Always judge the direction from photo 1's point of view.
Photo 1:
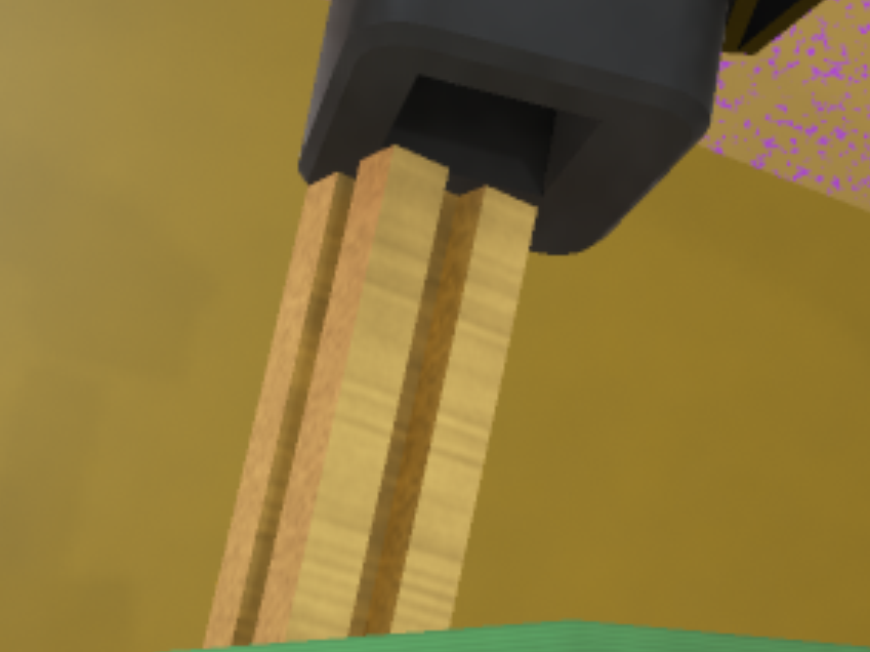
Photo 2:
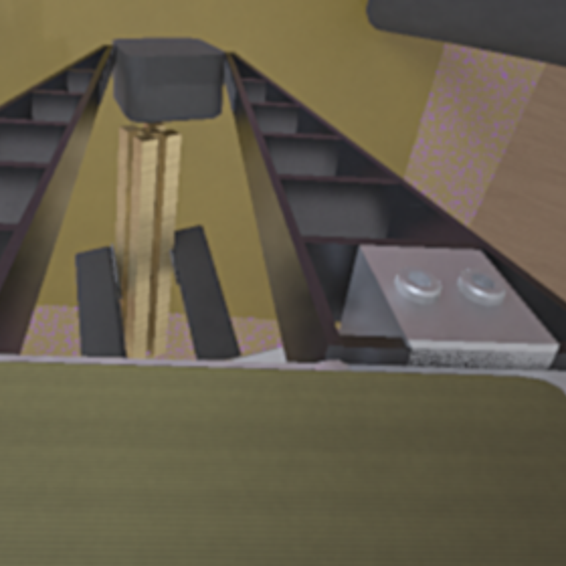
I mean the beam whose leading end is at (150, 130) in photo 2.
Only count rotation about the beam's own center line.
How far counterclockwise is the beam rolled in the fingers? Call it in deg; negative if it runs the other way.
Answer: -26
